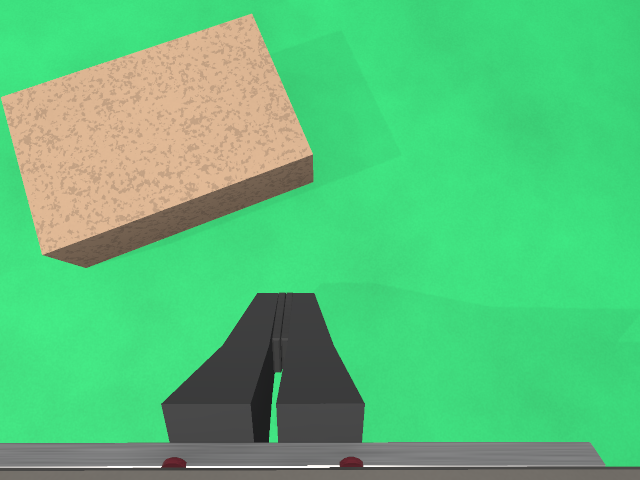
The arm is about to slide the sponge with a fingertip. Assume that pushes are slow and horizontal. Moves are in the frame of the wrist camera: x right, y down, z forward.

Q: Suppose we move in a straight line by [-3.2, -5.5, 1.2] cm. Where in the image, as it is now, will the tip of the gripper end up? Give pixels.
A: [204, 155]

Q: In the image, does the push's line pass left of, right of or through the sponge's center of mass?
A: Right of it

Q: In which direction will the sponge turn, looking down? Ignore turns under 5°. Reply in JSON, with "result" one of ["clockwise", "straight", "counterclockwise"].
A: {"result": "counterclockwise"}

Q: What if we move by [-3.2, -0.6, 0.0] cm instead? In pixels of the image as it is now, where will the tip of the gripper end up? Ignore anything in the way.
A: [192, 290]
